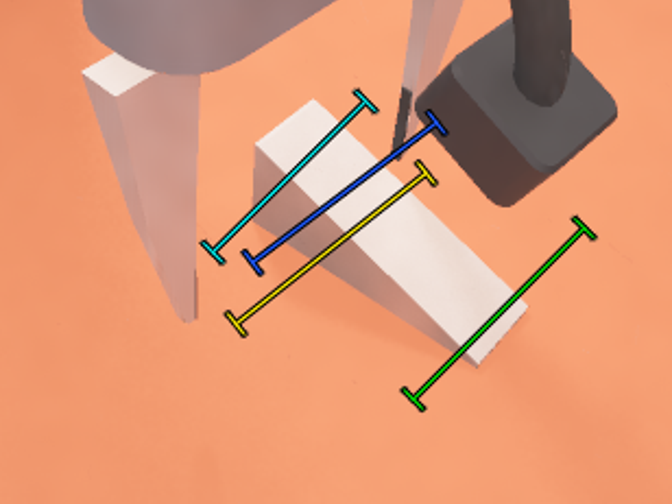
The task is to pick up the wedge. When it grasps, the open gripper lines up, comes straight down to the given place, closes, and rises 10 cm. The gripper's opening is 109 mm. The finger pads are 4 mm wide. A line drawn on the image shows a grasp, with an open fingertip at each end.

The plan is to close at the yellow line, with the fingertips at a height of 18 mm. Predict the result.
It's held firmly, and lifts cleanly.
